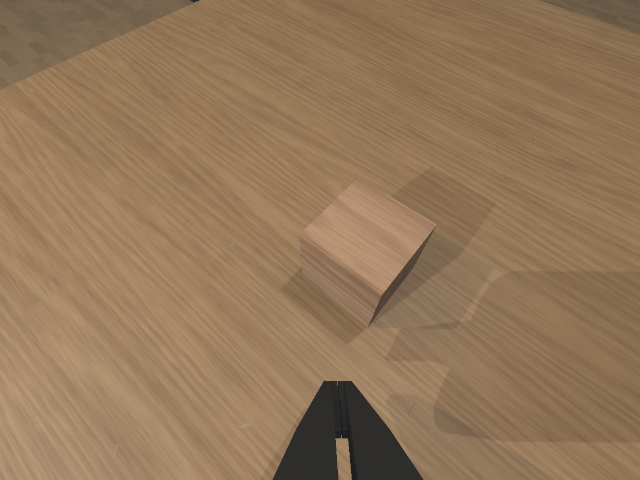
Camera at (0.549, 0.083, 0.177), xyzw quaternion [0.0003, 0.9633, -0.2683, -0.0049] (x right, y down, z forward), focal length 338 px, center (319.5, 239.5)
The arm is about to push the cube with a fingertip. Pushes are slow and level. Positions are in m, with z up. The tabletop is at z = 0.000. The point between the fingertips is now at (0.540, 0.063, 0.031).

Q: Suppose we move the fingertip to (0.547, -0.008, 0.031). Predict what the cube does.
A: It slides, and turns clockwise by about 30° (seen from above).
